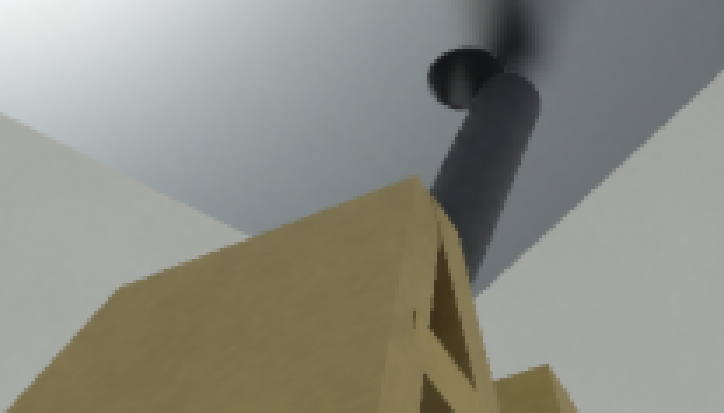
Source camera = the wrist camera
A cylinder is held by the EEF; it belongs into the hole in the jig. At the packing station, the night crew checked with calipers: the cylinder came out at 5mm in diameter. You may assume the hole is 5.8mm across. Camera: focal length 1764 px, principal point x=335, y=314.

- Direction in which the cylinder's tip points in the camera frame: [0.23, -0.43, 0.87]
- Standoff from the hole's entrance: 3 mm
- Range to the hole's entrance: 13.8 cm
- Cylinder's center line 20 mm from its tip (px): x=465, y=201
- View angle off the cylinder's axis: 20.5 deg
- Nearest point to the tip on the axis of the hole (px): x=467, y=103
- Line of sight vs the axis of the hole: 39.1 deg
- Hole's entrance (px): x=467, y=79
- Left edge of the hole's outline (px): x=429, y=81
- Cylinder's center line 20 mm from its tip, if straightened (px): x=517, y=292
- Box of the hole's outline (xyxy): [429, 49, 504, 108]

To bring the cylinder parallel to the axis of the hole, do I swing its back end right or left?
Right

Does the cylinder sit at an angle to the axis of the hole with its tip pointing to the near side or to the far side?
Far side
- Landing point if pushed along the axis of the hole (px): x=506, y=79
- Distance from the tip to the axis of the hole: 3 mm
